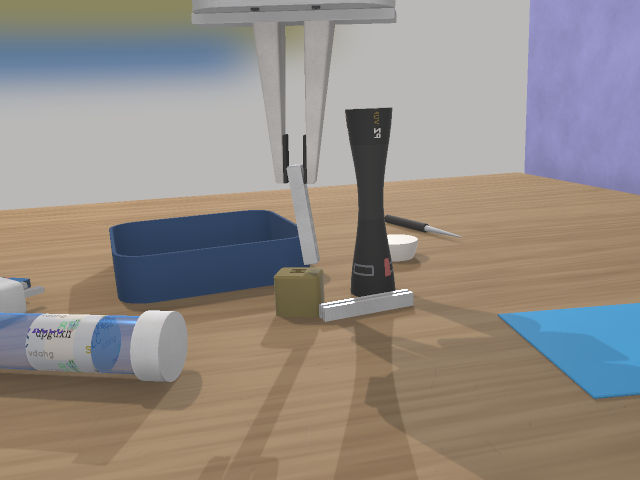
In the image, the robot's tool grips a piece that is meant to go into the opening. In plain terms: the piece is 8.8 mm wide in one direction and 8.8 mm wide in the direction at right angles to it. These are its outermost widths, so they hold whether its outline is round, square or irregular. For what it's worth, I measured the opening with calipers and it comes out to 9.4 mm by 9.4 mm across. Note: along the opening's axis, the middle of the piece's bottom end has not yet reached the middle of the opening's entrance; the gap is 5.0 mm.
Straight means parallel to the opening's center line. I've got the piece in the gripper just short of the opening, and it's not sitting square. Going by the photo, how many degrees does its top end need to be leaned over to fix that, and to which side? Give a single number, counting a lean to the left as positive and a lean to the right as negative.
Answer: -7°

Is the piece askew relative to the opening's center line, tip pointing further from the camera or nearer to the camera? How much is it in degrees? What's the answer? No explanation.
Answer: nearer, 1°

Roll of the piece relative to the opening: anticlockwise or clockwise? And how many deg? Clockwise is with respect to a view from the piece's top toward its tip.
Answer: Hard to tell from this view: probably between 9° clockwise and 26° anticlockwise. A closer look or another angle would help.

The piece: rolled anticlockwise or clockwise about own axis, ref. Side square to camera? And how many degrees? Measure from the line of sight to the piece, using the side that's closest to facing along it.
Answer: Hard to tell from this view: probably between 44° clockwise and 9° clockwise. A closer look or another angle would help.
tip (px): (312, 262)
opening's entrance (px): (298, 271)
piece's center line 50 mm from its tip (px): (298, 185)
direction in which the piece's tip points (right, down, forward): [0.17, 0.96, 0.20]
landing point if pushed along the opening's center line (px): (312, 270)
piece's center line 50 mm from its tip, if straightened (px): (308, 184)
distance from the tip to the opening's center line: 9.2 mm
